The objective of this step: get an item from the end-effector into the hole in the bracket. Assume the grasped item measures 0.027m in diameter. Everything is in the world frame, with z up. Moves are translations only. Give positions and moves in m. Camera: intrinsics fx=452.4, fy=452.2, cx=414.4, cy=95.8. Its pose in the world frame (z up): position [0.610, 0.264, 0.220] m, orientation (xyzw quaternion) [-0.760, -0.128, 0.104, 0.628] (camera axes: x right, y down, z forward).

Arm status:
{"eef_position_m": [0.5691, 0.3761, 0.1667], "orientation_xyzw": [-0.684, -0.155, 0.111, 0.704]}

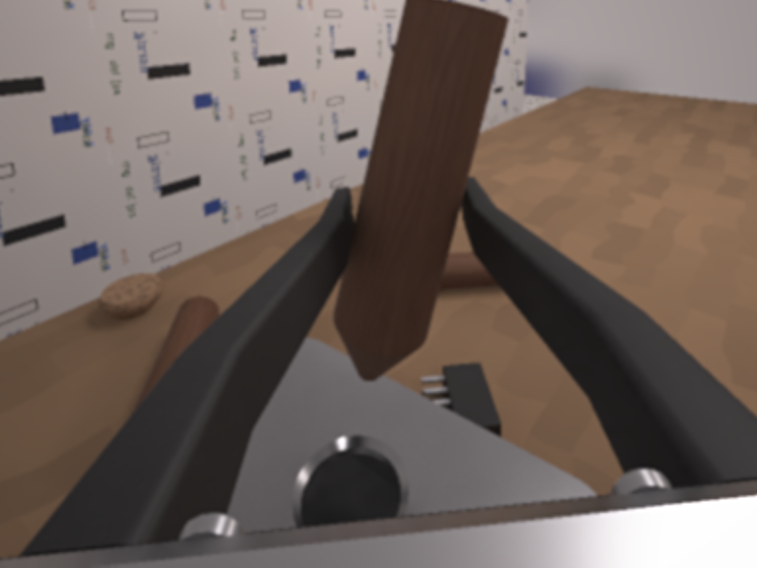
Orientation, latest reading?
[-0.684, -0.155, 0.111, 0.704]
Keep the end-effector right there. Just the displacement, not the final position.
[0.0000, 0.0000, 0.0000]
